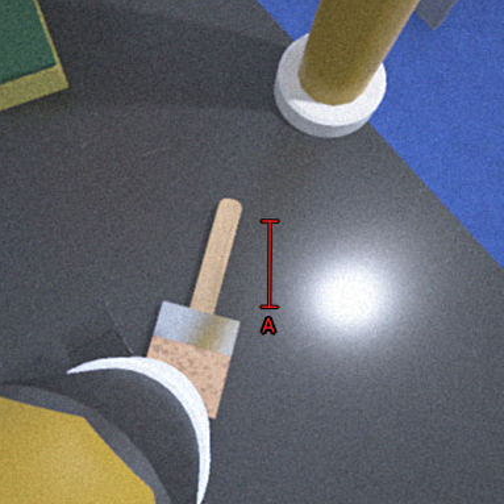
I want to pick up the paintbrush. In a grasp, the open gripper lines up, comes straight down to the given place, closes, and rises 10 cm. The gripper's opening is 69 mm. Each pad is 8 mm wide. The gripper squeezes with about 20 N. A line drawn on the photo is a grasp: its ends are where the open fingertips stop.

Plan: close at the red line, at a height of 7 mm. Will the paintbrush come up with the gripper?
No.
